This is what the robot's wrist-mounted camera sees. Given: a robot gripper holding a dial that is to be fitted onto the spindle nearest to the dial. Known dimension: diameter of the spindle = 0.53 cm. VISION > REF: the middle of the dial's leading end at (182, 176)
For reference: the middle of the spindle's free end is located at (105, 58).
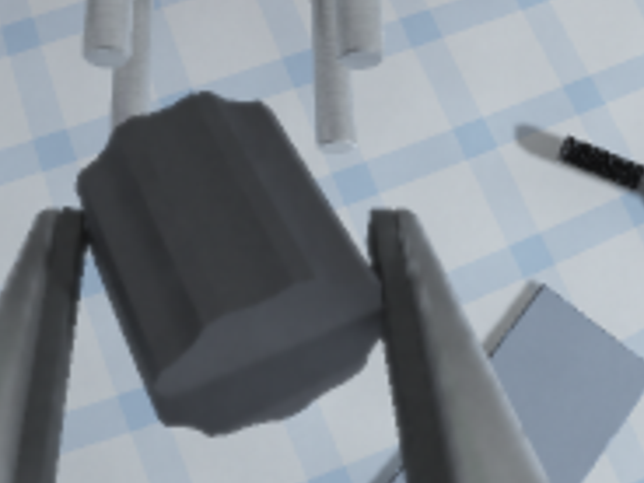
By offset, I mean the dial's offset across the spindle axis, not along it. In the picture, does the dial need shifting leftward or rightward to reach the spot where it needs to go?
It needs shifting leftward.
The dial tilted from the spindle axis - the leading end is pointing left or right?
Left
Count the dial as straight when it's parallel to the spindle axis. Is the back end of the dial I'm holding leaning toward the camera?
Yes.
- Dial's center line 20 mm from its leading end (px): (259, 328)
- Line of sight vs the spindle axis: 65°
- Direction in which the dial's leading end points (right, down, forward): [-0.43, -0.57, 0.70]
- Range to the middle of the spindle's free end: 10.7 cm
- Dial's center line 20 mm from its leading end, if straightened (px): (180, 371)
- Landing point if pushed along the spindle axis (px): (184, 61)
